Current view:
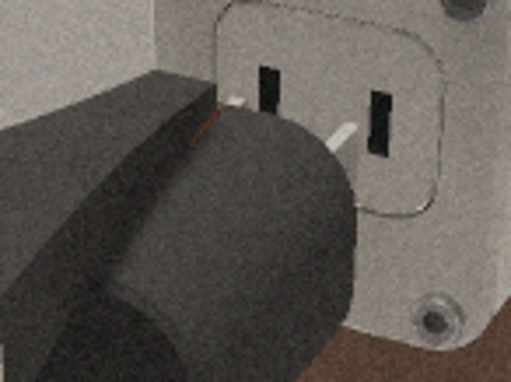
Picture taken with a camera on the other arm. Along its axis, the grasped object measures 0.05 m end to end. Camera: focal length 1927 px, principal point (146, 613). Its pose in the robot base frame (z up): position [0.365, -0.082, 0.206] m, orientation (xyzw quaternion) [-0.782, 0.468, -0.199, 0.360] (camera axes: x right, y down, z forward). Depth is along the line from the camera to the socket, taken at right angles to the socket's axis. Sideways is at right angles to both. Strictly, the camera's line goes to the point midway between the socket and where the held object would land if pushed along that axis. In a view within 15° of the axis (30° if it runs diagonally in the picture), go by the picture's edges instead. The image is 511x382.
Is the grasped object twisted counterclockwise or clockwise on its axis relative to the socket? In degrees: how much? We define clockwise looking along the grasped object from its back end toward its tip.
0°

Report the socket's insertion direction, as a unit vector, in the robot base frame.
[1.00, 0.00, 0.00]

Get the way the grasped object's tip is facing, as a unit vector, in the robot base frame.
[1.00, 0.00, 0.00]

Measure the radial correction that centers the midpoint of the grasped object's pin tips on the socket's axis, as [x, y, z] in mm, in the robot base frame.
[0.0, -0.3, 0.2]

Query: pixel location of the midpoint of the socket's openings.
(323, 111)

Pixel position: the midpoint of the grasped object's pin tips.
(296, 137)

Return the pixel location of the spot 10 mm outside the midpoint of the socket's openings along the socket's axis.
(281, 152)

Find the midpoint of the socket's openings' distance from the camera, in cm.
20.9 cm

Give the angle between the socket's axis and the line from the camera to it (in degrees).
35°

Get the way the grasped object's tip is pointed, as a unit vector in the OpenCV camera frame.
[0.48, -0.59, 0.65]

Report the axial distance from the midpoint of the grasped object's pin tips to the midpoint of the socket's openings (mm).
6.1 mm

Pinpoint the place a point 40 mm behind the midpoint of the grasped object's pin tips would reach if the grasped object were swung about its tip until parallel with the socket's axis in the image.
(102, 329)

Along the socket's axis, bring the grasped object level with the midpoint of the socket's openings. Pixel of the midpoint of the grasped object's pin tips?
(321, 112)

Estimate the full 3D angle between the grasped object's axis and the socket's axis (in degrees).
0°
